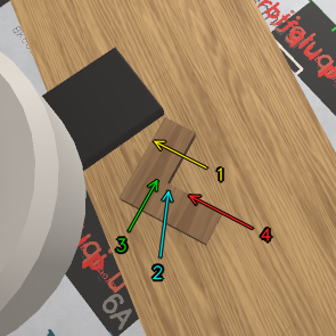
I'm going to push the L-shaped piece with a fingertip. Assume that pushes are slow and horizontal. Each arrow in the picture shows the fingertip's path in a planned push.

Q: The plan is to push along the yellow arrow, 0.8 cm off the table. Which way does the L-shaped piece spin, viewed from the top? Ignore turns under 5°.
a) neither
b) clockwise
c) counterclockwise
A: c
